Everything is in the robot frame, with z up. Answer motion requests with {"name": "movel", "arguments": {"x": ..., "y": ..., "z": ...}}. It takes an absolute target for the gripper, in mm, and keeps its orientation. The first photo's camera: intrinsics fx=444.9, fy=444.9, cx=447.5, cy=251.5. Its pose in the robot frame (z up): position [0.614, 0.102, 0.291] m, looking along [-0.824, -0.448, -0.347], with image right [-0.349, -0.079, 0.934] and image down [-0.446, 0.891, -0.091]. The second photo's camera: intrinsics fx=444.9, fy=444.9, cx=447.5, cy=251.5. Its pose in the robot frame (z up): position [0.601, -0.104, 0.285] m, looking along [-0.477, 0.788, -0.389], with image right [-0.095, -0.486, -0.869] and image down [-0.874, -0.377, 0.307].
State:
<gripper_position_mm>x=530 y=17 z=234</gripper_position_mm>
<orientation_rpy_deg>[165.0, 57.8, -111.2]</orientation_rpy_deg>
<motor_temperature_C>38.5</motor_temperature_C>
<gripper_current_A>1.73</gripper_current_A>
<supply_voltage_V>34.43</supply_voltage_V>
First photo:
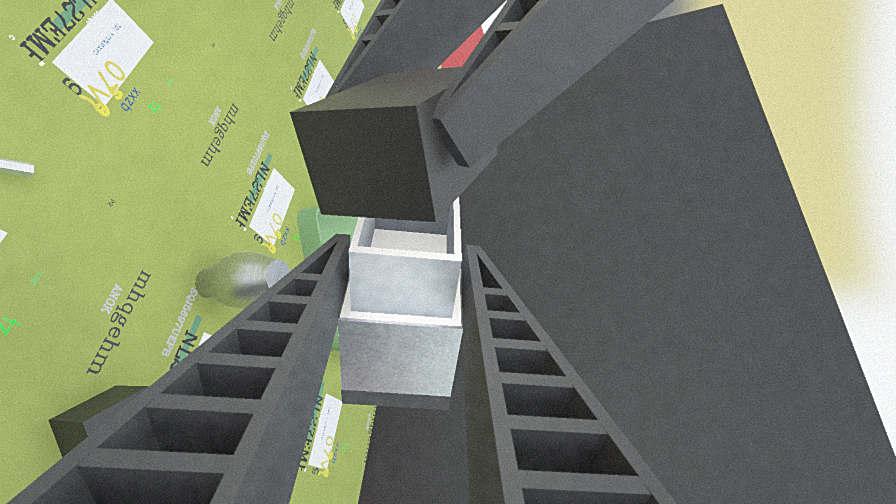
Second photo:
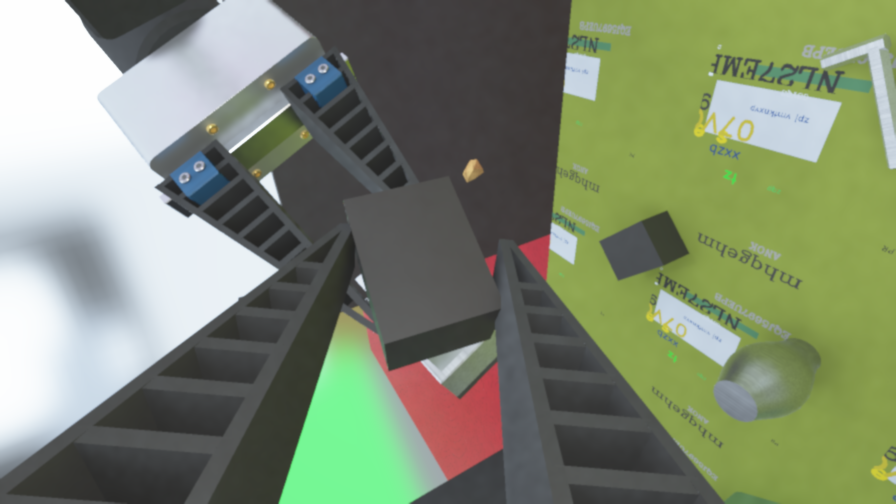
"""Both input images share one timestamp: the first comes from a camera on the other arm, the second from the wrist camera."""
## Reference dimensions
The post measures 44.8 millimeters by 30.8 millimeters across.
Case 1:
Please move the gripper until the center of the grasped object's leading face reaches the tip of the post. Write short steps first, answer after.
Now at x=530 y=17 z=234
Move by x=-5 y=7 z=-3
x: 530 - 5 = 525
y: 17 + 7 = 24
z: 234 - 3 = 231
Final answer: {"name": "movel", "arguments": {"x": 525, "y": 24, "z": 231}}
